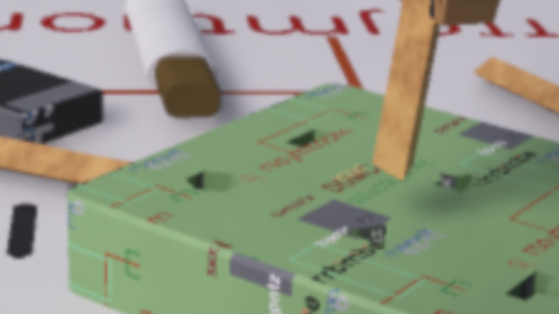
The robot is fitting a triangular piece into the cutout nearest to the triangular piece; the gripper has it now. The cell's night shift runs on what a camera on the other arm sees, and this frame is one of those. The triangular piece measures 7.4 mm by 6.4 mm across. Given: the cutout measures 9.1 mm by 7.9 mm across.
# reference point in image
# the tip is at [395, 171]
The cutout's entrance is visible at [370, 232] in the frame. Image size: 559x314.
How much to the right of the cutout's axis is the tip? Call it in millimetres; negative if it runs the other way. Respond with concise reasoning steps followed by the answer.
Tip at [395, 171], cutout at [370, 232]
Gap along the axis ≈ 8.8 mm
Pushed straight in, it lands at [392, 218]
Its miss has a component of 20.7 px to the right
Scale that way ≈ 5.86 px/mm
Offset = 20.7 / 5.86 = 3.5 mm
Answer: 3.5
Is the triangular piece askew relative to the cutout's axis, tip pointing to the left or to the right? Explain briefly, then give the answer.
Tip at [395, 171]
20 mm back along its center line: [417, 61]
If it were straight, that would be at [404, 59]
The difference has a component of 12.9 px to the right
At about 6.07 px/mm, that's 12.9 / 6.07 = 2.1 mm
Its top leans asin(2.1 / 20) = 6° that way, so its tip points to the left
Answer: Left
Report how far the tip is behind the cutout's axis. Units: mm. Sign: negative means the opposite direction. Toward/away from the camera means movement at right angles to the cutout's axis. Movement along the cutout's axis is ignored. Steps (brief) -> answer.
Tip at [395, 171], cutout at [370, 232]
Gap along the axis ≈ 8.8 mm
Pushed straight in, it lands at [392, 218]
Its miss has a component of 15.7 px away from the viewer
Scale that way ≈ 2.4 px/mm
Offset = 15.7 / 2.4 = 6.5 mm
Answer: 6.5
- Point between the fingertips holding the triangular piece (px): [444, 11]
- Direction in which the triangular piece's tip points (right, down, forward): [-0.17, 0.90, 0.40]
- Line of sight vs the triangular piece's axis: 67°
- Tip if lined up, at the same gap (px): [373, 184]
